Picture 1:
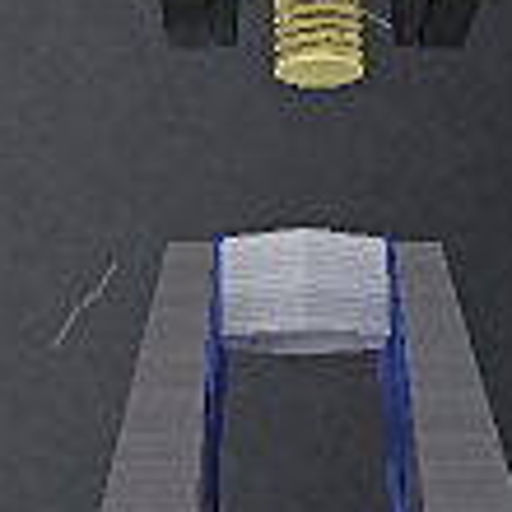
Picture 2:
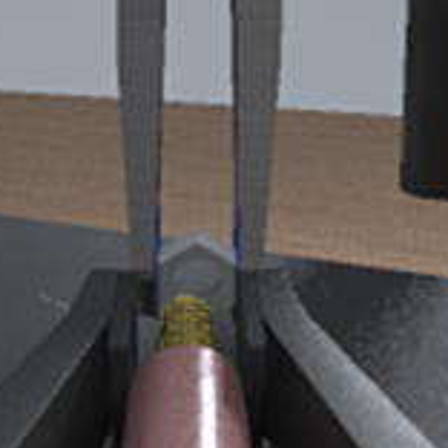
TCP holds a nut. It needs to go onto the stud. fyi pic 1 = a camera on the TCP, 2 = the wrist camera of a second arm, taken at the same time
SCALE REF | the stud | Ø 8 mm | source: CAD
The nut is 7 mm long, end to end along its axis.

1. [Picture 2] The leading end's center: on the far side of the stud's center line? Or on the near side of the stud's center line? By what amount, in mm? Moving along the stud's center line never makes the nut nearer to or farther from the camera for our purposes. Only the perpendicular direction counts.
0.0 mm

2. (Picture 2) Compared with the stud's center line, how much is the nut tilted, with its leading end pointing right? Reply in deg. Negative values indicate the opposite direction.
0

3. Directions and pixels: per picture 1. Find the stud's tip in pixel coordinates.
(319, 73)

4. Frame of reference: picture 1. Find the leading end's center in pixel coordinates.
(303, 247)

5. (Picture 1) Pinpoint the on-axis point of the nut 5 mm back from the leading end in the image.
(304, 316)

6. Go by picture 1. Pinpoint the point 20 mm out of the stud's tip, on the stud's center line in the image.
(325, 329)

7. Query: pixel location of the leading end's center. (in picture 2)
(196, 284)

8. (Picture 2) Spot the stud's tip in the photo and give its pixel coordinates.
(186, 319)

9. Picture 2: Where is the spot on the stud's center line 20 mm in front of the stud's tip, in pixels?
(186, 271)

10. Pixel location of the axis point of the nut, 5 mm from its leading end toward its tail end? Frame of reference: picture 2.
(196, 273)

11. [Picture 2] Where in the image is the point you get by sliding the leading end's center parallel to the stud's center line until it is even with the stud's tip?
(197, 318)

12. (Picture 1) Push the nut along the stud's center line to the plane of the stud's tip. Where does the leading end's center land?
(300, 73)

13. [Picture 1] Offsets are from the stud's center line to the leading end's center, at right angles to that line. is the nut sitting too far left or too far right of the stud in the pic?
too far left

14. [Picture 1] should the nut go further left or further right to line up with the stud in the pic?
further right
